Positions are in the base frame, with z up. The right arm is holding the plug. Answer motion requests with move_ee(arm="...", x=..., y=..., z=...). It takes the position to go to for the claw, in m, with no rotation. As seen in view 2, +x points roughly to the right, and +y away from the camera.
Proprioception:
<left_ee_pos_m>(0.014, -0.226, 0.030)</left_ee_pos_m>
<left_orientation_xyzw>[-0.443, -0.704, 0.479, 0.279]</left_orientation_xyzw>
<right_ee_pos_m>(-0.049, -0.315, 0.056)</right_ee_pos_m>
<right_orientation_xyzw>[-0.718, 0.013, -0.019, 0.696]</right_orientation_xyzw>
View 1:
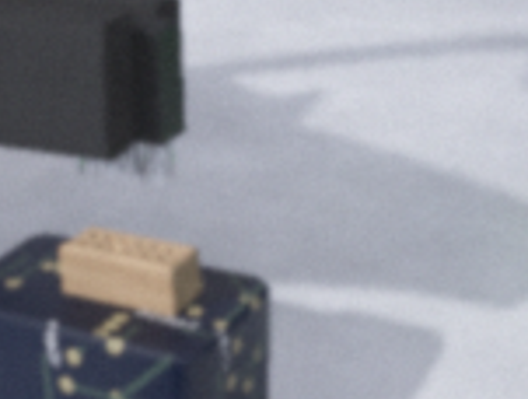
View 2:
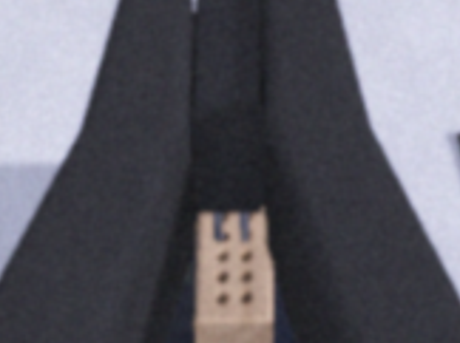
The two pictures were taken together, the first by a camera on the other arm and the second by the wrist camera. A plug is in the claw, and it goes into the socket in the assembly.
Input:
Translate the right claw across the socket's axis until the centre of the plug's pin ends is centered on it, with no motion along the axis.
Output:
move_ee(arm="right", x=-0.049, y=-0.315, z=0.056)
